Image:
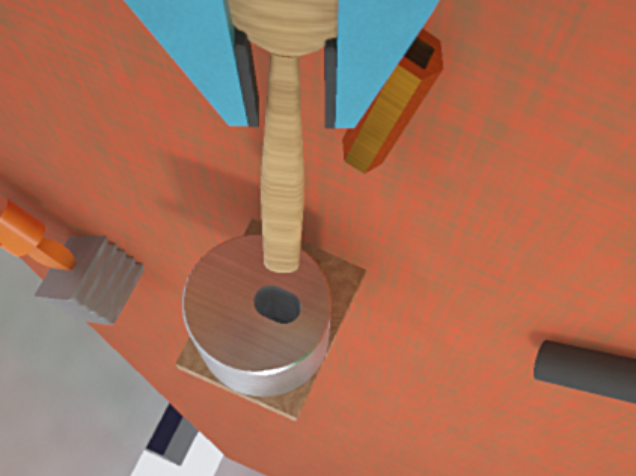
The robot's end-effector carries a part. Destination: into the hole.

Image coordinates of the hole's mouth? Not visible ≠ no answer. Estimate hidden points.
(277, 304)
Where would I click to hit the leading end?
(281, 267)
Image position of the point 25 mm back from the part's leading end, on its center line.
(282, 232)
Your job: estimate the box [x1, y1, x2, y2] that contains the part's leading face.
[271, 261, 291, 272]
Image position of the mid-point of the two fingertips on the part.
(292, 114)
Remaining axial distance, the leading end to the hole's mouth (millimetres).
22.5 mm
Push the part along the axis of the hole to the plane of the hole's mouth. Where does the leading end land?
(284, 292)
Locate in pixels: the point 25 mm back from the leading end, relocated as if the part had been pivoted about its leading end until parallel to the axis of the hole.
(278, 232)
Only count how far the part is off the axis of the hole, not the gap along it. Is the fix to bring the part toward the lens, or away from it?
Toward the lens, 4.6 mm.
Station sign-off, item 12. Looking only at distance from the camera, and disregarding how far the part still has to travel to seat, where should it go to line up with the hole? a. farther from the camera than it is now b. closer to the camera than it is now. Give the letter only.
b
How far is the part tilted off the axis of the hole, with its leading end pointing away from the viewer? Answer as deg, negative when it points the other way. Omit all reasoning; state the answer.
1
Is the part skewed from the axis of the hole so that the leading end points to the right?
no
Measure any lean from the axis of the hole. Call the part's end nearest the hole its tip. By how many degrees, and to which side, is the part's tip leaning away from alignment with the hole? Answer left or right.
3 degrees, left
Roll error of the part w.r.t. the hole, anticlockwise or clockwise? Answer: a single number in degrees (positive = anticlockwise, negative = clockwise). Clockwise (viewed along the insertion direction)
22
